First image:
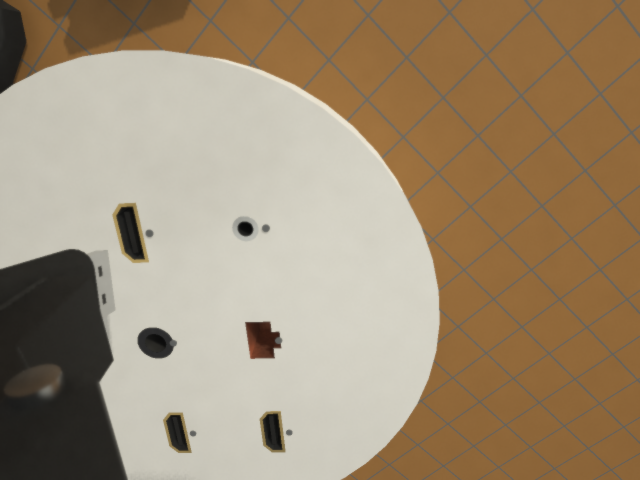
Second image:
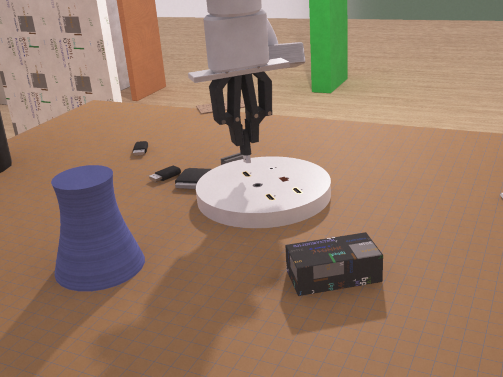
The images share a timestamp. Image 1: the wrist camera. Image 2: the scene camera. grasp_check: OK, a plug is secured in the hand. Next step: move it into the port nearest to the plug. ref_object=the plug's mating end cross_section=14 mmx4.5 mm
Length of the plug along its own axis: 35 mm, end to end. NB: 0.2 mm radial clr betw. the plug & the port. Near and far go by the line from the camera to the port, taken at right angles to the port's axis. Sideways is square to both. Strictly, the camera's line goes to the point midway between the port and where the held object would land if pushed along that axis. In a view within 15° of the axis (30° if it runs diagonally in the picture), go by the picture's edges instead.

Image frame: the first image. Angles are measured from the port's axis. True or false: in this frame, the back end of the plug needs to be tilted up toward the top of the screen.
False

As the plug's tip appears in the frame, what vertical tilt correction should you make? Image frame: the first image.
Tip tilted up

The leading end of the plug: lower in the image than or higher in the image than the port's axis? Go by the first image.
lower

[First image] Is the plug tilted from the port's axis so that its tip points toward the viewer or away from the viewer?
away

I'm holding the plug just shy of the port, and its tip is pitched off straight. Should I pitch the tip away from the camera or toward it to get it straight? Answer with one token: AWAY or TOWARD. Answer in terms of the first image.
TOWARD

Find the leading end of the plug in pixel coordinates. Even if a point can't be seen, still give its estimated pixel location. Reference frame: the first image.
(102, 280)

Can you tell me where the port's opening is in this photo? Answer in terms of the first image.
(129, 233)

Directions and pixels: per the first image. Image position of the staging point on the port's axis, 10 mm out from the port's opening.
(110, 248)

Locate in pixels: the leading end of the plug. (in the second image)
(246, 162)

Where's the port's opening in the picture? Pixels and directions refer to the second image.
(246, 174)

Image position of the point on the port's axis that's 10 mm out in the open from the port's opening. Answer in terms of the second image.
(245, 165)

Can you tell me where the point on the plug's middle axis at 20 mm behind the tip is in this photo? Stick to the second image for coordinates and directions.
(244, 144)

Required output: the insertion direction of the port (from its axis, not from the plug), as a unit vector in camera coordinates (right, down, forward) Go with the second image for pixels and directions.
[0.07, 0.90, 0.42]

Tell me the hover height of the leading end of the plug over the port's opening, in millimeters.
16 mm

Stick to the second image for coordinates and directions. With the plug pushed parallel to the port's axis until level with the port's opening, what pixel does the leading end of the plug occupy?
(248, 175)

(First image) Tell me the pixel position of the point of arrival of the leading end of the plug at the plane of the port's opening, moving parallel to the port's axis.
(134, 253)

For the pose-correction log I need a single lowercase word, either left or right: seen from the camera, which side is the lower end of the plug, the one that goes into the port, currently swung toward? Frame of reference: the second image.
right

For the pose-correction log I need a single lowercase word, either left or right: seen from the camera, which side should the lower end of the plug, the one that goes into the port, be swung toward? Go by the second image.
left
